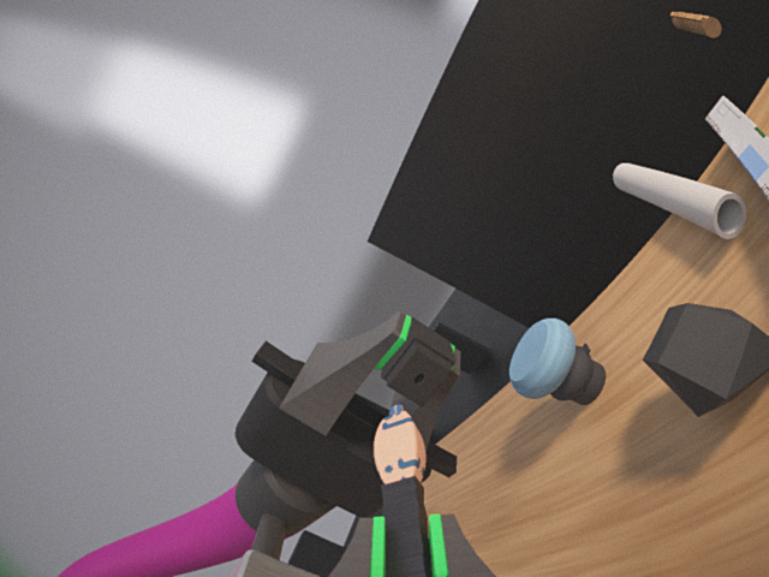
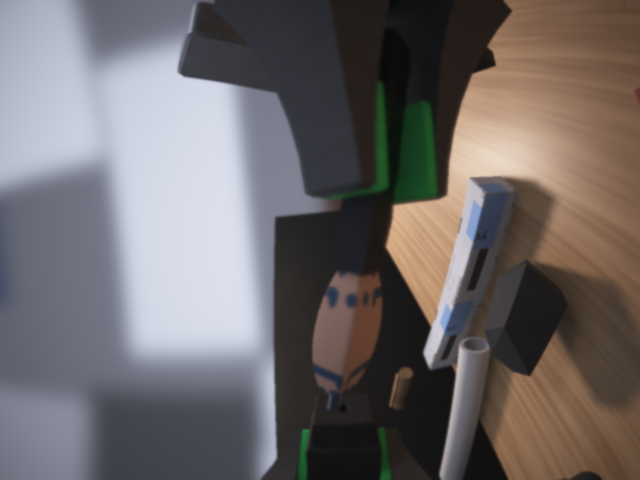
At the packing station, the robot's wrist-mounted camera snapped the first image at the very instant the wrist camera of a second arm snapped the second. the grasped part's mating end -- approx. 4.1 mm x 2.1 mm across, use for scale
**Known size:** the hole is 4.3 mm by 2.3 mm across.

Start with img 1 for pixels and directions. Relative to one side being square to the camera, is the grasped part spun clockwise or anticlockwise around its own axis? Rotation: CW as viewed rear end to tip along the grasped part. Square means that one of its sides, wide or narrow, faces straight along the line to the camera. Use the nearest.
Anticlockwise
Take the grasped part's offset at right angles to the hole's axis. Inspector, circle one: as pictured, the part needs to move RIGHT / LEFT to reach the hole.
Right
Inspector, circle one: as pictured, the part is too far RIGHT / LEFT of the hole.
Left
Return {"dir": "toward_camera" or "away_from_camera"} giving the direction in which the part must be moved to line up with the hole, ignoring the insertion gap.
{"dir": "toward_camera"}
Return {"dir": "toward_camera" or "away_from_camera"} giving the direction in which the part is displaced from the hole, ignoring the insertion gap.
{"dir": "away_from_camera"}
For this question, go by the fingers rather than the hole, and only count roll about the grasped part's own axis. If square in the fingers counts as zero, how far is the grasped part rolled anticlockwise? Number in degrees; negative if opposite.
+21
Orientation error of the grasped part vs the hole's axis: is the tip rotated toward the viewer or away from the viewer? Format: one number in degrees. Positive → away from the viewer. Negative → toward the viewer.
-13
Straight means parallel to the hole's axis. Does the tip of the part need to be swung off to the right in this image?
Yes.
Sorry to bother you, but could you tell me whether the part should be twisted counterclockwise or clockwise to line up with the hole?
Counterclockwise
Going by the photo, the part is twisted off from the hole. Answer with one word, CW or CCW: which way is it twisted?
CW
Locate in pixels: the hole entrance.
(419, 379)
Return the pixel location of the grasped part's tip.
(396, 407)
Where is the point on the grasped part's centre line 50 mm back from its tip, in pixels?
(408, 561)
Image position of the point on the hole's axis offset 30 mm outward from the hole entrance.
(424, 435)
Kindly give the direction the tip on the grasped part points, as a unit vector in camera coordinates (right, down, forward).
[-0.03, -0.44, 0.90]
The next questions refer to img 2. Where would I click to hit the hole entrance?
(343, 407)
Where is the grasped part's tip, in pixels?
(334, 406)
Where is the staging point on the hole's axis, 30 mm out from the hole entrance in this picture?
(340, 283)
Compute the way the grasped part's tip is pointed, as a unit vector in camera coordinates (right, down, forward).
[-0.14, 0.98, 0.13]
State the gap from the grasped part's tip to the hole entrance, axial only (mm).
5.7 mm
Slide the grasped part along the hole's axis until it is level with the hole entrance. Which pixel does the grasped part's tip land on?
(334, 428)
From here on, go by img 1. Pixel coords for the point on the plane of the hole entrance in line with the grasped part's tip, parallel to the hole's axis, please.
(396, 398)
